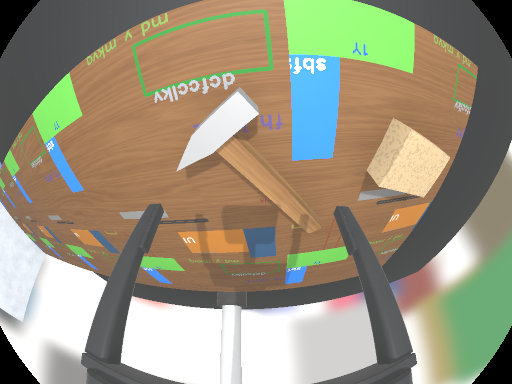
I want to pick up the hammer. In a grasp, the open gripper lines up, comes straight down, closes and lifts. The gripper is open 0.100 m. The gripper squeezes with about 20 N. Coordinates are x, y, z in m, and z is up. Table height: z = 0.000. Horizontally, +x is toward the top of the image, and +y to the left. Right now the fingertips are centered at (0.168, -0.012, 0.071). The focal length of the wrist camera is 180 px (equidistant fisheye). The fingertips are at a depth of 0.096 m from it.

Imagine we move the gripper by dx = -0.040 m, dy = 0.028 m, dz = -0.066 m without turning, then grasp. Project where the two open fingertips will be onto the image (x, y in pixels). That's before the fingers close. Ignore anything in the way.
(174, 187) and (273, 188)

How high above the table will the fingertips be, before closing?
0.005 m

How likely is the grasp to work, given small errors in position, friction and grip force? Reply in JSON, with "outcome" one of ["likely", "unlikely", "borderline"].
{"outcome": "unlikely"}
